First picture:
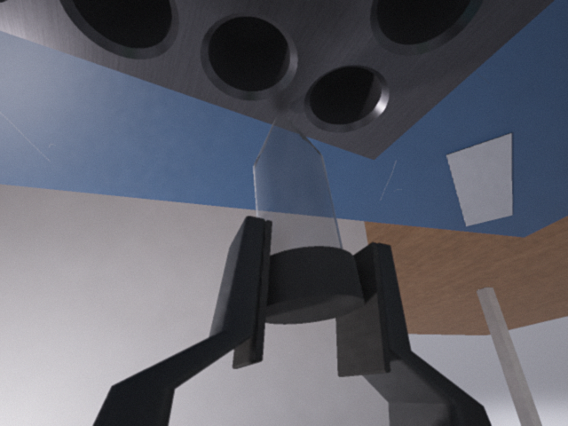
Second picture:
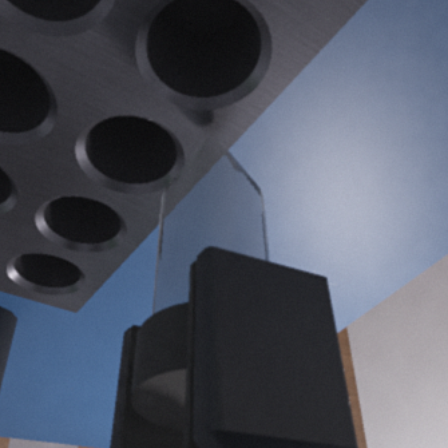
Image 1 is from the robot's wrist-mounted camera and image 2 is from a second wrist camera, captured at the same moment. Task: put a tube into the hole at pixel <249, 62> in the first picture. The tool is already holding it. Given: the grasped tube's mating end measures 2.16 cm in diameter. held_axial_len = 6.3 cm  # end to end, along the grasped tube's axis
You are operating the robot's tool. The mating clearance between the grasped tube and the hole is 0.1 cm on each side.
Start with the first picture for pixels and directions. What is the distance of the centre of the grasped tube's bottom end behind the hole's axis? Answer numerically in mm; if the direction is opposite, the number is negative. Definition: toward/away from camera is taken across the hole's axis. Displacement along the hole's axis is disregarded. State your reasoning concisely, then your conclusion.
The first picture: leading end at [282, 121], hole at [249, 62]
The second picture: leading end at [211, 147], hole at [130, 157]
Let g be the gap along the axis, d the offset away from the first picture's camera, and s the offset to the right in the first picture
s ≈ 10.0 mm
In the first picture it looks 17.0 mm out along the axis: 0.57 g + 0.82 d - 0.07 s = 17.0
In the second picture it looks -5.3 mm out along the axis: 0.71 g - 0.04 d - 0.71 s = -5.3
Solving: g = 3.6 mm, d = 19.1 mm
So: 19.1

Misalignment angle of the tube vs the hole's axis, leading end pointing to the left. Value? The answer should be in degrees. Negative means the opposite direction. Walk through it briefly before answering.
Leading end at [282, 121]
50 mm back along its center line: [302, 261]
If it were straight, that would be at [286, 262]
The difference has a component of 15.5 px to the right
At about 3.9 px/mm, that's 15.5 / 3.9 = 4.0 mm
Its rear end leans asin(4.0 / 50) = 5° that way, so its leading end points to the left
So: 5

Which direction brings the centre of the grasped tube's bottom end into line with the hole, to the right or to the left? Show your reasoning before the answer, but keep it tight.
Leading end at [282, 121], hole at [249, 62]
Gap along the axis ≈ 3.7 mm
Pushed straight in, it lands at [281, 114]
Its miss has a component of 32.0 px to the right
Scale that way ≈ 3.2 px/mm
Offset = 32.0 / 3.2 = 10.0 mm
So: Left

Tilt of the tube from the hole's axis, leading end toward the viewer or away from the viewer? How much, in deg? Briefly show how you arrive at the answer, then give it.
Leading end at [282, 121]
50 mm back along its center line: [302, 261]
If it were straight, that would be at [286, 262]
The difference has a component of 0.5 px toward the viewer
At about 1.49 px/mm, that's 0.5 / 1.49 = 0.3 mm
Its rear end leans asin(0.3 / 50) = 0° that way
So: 0°
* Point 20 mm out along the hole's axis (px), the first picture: [247, 111]
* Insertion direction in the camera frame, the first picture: [-0.03, -0.86, 0.50]
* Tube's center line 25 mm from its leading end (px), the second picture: [212, 225]
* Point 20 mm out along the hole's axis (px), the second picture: [122, 219]
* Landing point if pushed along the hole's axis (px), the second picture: [211, 136]

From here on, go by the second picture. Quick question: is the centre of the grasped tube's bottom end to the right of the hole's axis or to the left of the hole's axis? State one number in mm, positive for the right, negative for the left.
19.6

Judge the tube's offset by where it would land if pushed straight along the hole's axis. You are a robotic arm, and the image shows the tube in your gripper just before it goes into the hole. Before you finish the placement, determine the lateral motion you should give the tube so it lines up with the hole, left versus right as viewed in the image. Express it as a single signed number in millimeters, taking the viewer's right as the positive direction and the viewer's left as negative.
-19.6 mm

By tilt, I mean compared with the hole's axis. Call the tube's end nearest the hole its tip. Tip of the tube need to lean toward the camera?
Yes
